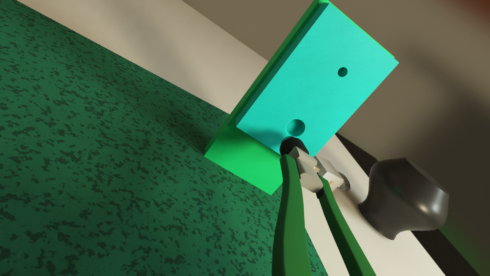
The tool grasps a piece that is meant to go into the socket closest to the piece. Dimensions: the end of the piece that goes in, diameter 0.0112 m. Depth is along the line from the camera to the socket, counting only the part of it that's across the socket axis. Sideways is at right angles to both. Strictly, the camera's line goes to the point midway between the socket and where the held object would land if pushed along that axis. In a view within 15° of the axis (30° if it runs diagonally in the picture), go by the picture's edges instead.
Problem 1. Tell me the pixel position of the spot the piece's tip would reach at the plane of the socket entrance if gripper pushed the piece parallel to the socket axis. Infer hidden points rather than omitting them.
x=287, y=137
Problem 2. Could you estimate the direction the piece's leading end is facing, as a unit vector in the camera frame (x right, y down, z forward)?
[-0.10, -0.42, 0.90]
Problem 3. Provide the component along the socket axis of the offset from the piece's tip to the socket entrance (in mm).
8.5
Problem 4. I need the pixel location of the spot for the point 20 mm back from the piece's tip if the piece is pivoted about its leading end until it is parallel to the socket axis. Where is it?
x=294, y=159
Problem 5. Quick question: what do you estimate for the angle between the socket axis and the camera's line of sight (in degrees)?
26.7
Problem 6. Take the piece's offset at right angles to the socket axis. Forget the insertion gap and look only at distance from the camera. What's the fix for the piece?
Move it toward the camera.
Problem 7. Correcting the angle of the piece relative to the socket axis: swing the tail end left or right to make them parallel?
left
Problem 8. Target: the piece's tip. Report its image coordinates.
x=289, y=143
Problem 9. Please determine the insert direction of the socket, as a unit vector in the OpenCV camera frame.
[-0.04, -0.44, 0.90]
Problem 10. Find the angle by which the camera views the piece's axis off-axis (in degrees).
29.1
